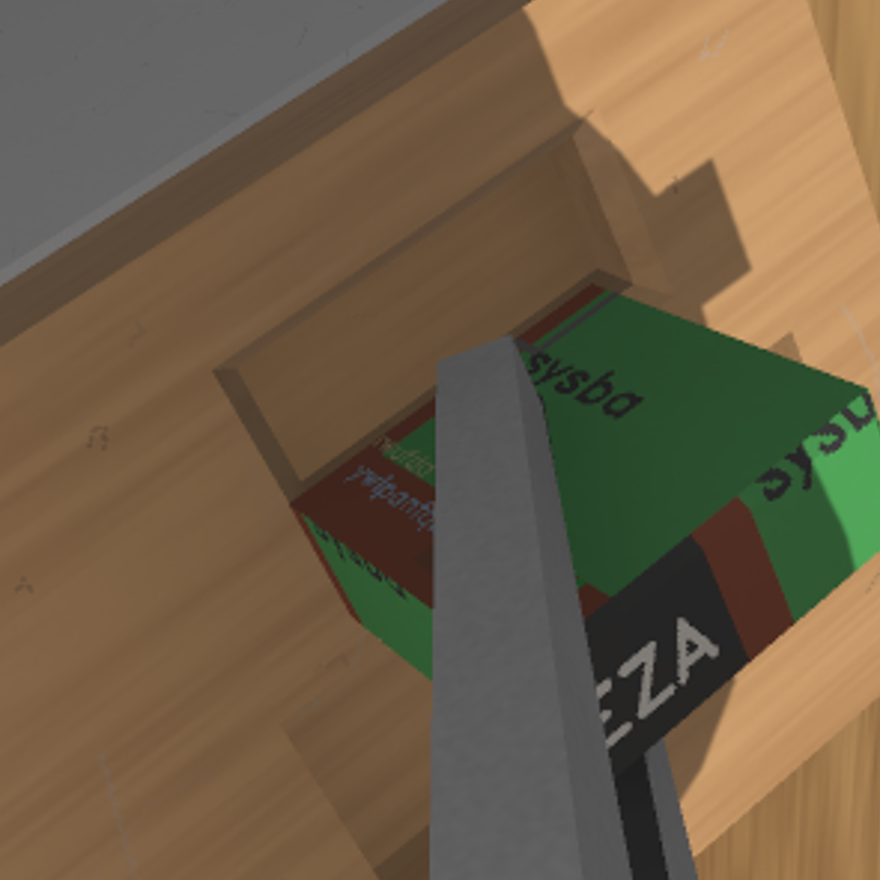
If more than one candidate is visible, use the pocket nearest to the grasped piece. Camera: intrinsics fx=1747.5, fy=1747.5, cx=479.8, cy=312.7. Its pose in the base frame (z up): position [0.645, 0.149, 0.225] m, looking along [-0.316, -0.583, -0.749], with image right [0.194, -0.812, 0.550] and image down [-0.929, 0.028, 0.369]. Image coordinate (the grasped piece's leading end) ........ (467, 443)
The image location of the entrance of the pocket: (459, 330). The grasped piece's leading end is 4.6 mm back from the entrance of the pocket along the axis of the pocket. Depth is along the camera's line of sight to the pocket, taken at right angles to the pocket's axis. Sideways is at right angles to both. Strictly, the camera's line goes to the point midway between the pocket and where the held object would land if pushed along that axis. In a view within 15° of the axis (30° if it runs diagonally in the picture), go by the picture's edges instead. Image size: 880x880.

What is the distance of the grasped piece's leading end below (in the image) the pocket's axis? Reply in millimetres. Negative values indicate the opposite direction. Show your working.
Leading end at (467, 443), pocket at (459, 330)
Gap along the axis ≈ 4.6 mm
Pushed straight in, it lands at (437, 424)
Its miss has a component of 91.9 px toward the bottom of the picture
Scale that way ≈ 12.89 px/mm
Offset = 91.9 / 12.89 = 7.1 mm
So: +7.1
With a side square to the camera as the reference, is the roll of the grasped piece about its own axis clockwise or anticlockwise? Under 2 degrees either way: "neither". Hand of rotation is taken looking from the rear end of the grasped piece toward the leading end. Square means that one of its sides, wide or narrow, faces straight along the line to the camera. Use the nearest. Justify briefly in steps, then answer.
Across its leading end, its midline runs from (324, 550) to (600, 344)
Square to the camera, that would run from (378, 601) to (555, 288)
So it's rolled about 29° clockwise
So: Clockwise
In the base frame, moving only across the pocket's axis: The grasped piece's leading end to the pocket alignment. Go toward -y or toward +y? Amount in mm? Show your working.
Move toward the bottom of the picture ≈ -7.1 mm, along [-0.88, 0.47, 0.06]
Move away from the viewer ≈ -2.8 mm, along [-0.46, -0.88, 0.12]
y: -7.1 × 0.47 + -2.8 × -0.88 = -0.9 mm
So: 0.9 mm -y
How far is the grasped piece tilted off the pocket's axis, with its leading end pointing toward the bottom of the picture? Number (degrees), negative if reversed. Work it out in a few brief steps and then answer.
Leading end at (467, 443)
30 mm back along its center line: (720, 586)
If it were straight, that would be at (709, 603)
The difference has a component of 19.4 px toward the top of the picture
At about 16.21 px/mm, that's 19.4 / 16.21 = 1.2 mm
Its rear end leans asin(1.2 / 30) = 2° that way, so its leading end points toward the bottom of the picture
So: +2
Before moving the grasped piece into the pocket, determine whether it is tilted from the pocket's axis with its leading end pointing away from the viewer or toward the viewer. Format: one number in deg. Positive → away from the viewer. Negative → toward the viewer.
0
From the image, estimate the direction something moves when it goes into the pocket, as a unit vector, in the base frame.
[-0.11, -0.08, -0.99]
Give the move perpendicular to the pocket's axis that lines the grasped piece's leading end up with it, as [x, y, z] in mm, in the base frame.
[7.6, -0.8, -0.8]
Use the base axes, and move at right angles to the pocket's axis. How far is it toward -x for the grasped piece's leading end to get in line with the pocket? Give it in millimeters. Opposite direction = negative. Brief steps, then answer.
Move toward the bottom of the picture ≈ -7.1 mm, along [-0.88, 0.47, 0.06]
Move away from the viewer ≈ -2.8 mm, along [-0.46, -0.88, 0.12]
x: -7.1 × -0.88 + -2.8 × -0.46 = 7.5 mm
So: -7.5
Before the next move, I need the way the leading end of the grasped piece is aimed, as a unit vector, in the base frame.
[-0.14, -0.06, -0.99]
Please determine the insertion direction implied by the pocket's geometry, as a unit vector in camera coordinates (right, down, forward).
[-0.51, -0.27, 0.82]
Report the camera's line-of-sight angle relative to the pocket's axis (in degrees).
35
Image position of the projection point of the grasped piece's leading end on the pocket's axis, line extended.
(490, 347)
